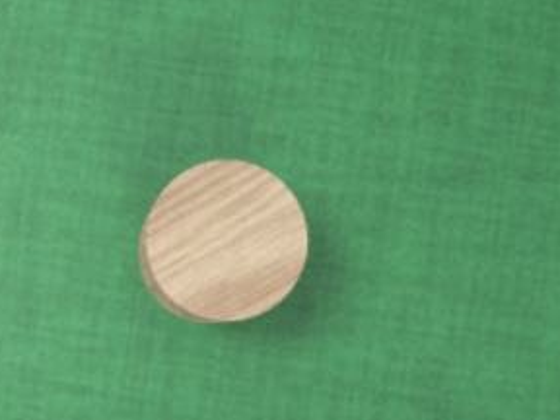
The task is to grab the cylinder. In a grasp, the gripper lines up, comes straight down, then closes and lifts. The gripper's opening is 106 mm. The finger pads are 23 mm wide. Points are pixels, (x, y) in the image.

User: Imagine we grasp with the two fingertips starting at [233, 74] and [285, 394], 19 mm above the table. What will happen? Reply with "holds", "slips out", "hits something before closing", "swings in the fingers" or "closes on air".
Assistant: holds
